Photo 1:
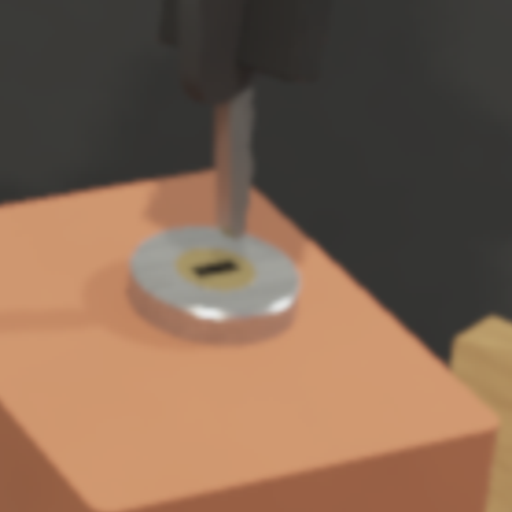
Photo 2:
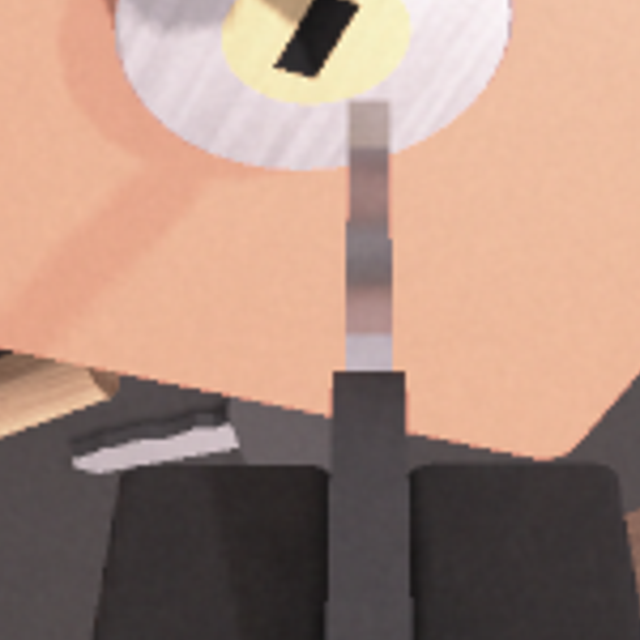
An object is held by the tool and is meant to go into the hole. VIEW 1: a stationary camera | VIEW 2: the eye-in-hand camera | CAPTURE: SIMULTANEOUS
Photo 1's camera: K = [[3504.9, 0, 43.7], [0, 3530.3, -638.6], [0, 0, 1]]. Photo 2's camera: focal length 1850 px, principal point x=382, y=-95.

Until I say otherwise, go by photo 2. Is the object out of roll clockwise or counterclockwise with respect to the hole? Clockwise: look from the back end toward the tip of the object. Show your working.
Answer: Across its tip, its midline runs from x=348, y=111 to x=389, y=111
Matched to the hole, that would run from x=350, y=105 to x=387, y=117
So it's rolled about 26° counterclockwise
Answer: Counterclockwise
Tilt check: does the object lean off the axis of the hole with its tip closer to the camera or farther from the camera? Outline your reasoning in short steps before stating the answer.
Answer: If it were straight, the object would be seen about 46° from end-on
It's seen about 48° from end-on
Its back end leans 48 - 46 = 2° farther from the camera, so its tip points closer to the camera
Answer: Closer
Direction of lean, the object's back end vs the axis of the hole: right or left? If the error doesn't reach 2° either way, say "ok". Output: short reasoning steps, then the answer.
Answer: Tip at x=368, y=111
30 mm back along its center line: x=369, y=534
If it were straight, that would be at x=422, y=518
The difference has a component of 55.4 px left
At about 18.95 px/mm, that's 55.4 / 18.95 = 2.9 mm
Its back end leans asin(2.9 / 30) = 6° that way, so its tip points right
Answer: Left
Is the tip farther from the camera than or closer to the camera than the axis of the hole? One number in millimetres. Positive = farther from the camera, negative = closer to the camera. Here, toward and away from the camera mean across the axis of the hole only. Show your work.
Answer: Photo 2: tip at x=368, y=111, hole at x=316, y=35
Photo 1: tip at x=234, y=235, hole at x=215, y=269
Let g be the gap along the axis, d the offset away from photo 2's camera, and s the offset to the right in photo 2
s ≈ 2.9 mm
In photo 2 it looks 5.2 mm out along the axis: 0.68 g + 0.73 d - 0.01 s = 5.2
In photo 1 it looks 5.4 mm out along the axis: 0.87 g - 0.44 d - 0.22 s = 5.4
Solving: g = 7.2 mm, d = 0.5 mm
Answer: 0.5
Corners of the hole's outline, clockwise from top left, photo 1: x=189, y=267, x=230, y=260, x=241, y=270, x=200, y=278
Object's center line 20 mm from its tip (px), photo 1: x=235, y=117
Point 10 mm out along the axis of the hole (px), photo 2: x=328, y=142
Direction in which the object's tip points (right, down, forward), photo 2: [-0.01, -0.66, 0.75]
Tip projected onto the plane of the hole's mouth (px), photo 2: x=358, y=36
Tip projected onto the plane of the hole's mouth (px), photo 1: x=229, y=276
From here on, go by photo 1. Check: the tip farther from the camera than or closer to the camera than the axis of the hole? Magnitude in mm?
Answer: 1.7 mm closer
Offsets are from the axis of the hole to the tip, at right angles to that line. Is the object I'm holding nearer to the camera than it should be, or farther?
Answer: It's nearer than it should be.
